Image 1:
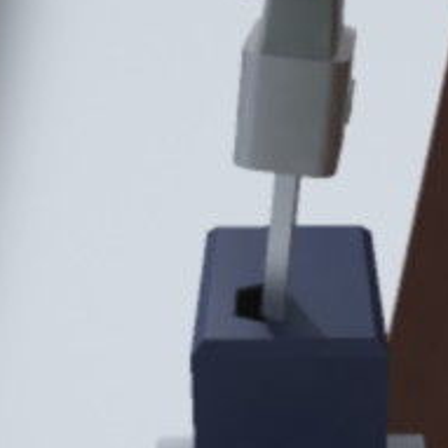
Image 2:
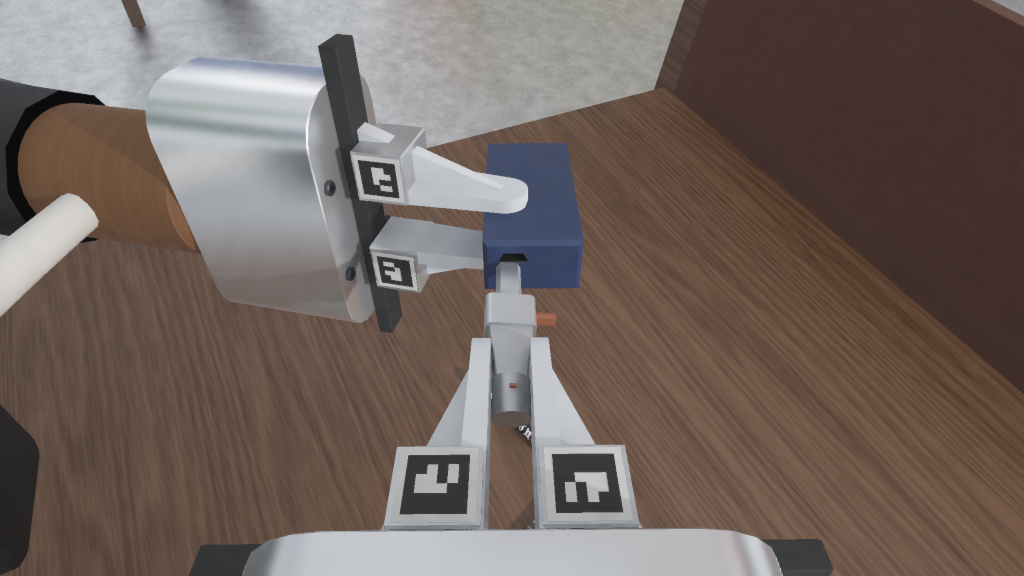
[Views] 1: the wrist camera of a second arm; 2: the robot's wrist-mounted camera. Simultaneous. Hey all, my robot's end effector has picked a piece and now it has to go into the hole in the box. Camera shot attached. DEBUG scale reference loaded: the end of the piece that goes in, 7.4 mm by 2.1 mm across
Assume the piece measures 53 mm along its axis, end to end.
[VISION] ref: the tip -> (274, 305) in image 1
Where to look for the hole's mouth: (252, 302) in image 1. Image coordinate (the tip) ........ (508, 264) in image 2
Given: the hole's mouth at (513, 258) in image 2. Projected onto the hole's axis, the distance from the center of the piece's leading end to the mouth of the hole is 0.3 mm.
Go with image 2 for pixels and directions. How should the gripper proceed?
Swing the piece's rear end 6 degrees closer to the camera, pivoting on its tip. Roll it 6 degrees counterclockwise, as seen from its rear end. Move the piece 1.4 mm right and 2.3 mm closer to the camera. Then guide it straight in.
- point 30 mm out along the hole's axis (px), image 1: (246, 2)
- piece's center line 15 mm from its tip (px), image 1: (289, 162)
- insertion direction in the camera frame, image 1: [0.01, 0.89, 0.46]
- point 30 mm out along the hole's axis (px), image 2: (514, 328)
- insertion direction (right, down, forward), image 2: [-0.01, -0.65, 0.76]
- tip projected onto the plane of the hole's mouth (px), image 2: (508, 264)
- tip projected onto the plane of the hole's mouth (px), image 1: (274, 308)
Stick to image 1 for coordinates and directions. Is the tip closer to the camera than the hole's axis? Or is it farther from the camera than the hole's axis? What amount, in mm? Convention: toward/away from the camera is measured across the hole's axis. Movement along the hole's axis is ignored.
1.4 mm closer
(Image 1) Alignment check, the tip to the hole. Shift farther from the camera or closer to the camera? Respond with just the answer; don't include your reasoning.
farther
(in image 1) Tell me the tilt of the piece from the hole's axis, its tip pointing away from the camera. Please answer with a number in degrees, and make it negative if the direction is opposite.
0
